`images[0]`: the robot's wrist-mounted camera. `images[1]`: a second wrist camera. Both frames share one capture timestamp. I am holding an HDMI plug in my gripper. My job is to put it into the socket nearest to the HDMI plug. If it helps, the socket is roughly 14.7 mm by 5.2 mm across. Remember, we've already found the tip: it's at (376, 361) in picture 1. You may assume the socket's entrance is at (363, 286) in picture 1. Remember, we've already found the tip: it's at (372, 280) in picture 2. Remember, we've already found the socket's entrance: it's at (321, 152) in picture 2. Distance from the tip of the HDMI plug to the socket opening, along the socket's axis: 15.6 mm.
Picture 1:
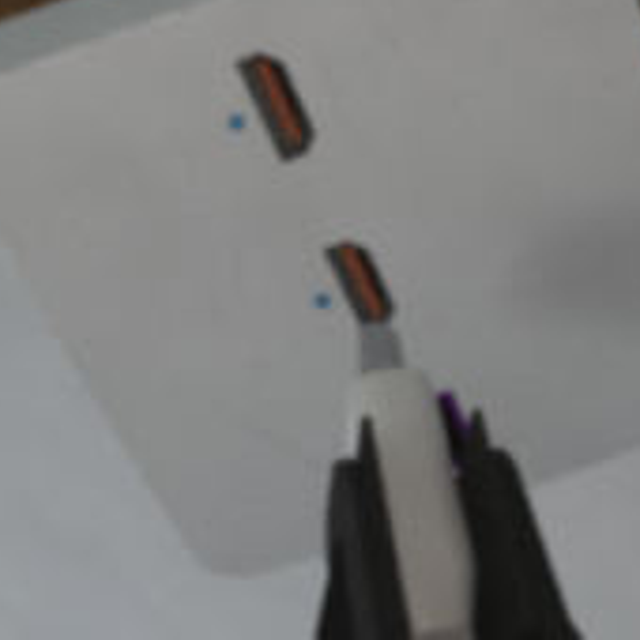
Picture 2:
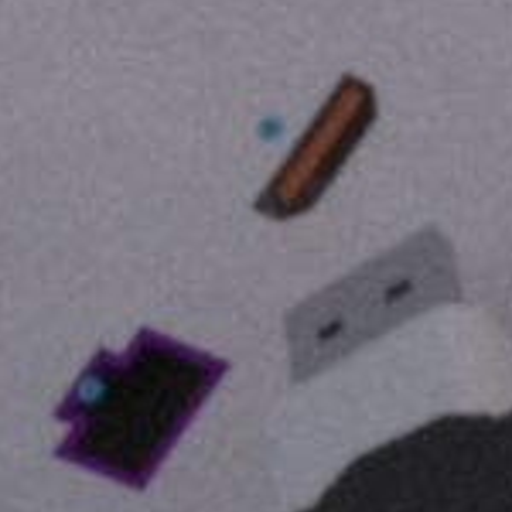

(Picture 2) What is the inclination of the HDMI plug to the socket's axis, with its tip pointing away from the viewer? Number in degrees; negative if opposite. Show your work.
If it were straight, the HDMI plug would be seen about 42° from end-on
It's seen about 48° from end-on
Its rear end leans 48 - 42 = 6° away from the viewer, so its tip points toward the viewer
Final answer: -6
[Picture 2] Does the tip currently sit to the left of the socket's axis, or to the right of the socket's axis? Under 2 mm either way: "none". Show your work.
Tip at (372, 280), socket at (321, 152)
Gap along the axis ≈ 15.6 mm
Pushed straight in, it lands at (324, 152)
Its miss has a component of 2.1 px to the right
Scale that way ≈ 11.9 px/mm
Offset = 2.1 / 11.9 = 0.2 mm
Final answer: none
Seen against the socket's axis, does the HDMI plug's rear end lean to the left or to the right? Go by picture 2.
Left
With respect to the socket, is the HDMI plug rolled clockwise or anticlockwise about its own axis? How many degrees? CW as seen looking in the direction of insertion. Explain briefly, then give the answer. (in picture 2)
Across its tip, its midline runs from (298, 324) to (448, 235)
Matched to the socket, that would run from (319, 338) to (427, 220)
So it's rolled about 19° clockwise
Final answer: 19° clockwise
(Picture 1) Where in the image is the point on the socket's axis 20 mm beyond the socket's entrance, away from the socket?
(378, 385)
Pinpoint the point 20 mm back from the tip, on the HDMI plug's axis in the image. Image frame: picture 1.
(404, 497)
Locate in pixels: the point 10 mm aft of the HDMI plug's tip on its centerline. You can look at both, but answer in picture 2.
(393, 394)
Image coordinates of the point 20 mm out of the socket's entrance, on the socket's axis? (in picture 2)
(385, 320)
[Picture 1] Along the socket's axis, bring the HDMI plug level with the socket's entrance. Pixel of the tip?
(364, 285)
